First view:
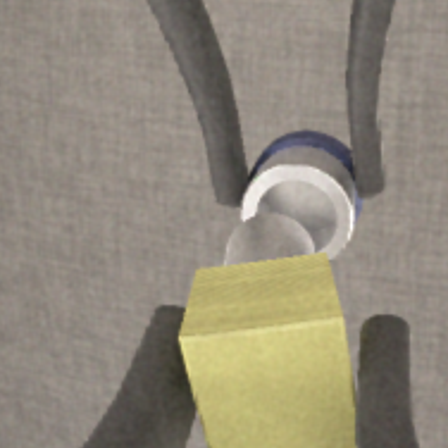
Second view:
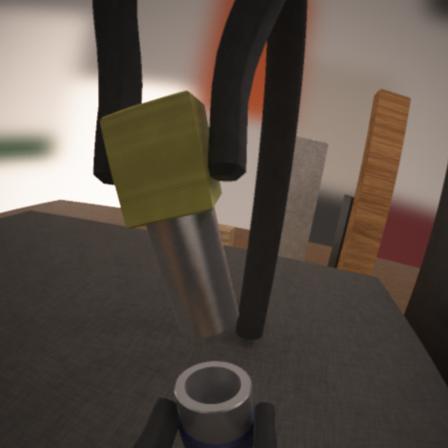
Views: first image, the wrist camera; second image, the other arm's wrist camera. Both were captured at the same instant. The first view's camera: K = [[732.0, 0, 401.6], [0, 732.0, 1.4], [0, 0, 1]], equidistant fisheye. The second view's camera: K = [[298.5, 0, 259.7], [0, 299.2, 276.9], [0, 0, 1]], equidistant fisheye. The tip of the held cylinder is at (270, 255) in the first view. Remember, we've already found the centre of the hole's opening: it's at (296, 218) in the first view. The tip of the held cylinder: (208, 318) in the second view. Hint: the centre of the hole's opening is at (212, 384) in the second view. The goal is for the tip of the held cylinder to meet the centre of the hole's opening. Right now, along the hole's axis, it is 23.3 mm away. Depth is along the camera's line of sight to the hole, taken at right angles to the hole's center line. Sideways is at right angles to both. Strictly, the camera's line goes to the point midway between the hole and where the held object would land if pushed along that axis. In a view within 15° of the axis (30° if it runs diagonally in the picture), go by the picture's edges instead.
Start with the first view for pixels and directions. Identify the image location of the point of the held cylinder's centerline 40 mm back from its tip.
(273, 360)
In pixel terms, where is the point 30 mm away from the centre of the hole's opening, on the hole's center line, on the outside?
(273, 282)
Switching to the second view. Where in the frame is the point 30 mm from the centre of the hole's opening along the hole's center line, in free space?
(203, 290)
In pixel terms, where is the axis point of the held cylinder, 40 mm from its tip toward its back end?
(165, 151)
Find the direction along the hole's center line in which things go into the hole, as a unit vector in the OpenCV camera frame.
[0.00, 0.93, 0.37]
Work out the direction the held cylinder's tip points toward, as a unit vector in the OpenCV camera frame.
[0.17, 0.89, 0.42]
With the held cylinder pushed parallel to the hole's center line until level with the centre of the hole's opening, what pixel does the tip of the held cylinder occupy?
(215, 389)
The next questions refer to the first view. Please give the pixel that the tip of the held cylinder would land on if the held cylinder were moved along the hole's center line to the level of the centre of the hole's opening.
(288, 209)
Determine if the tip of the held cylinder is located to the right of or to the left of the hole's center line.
left
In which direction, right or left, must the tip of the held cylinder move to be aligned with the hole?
right
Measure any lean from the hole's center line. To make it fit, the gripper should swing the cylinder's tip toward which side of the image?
Right
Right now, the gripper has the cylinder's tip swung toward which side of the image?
Left
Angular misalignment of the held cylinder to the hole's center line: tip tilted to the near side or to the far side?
far side
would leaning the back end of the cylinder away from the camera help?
yes
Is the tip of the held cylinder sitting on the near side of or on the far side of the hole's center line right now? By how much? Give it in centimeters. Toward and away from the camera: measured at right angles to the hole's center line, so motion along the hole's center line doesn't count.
near side, 0.1 cm
